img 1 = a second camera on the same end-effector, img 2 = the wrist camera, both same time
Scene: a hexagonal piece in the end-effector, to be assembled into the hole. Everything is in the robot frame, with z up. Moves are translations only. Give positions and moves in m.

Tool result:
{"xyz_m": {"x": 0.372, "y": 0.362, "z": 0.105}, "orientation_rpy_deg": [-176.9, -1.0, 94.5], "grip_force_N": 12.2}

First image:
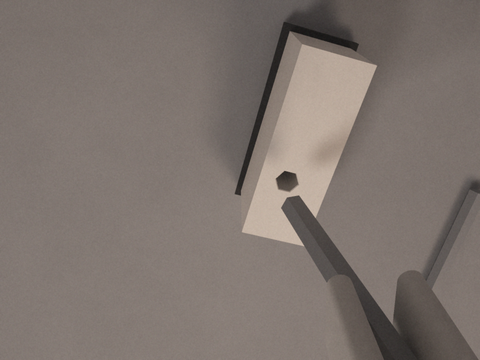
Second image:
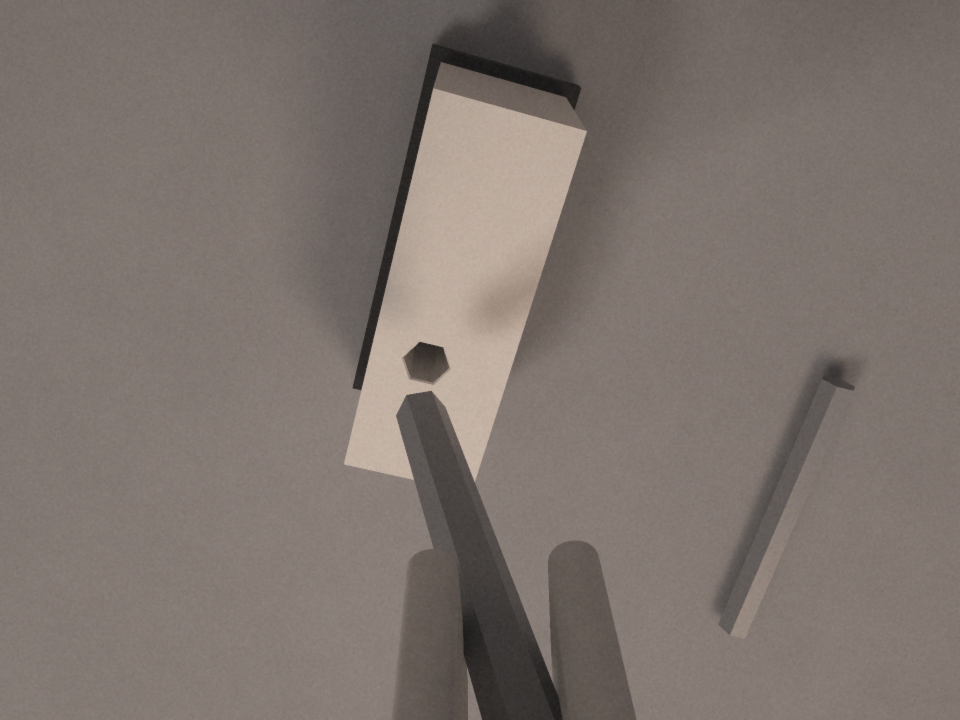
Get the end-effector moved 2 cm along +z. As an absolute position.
{"x": 0.372, "y": 0.362, "z": 0.125}
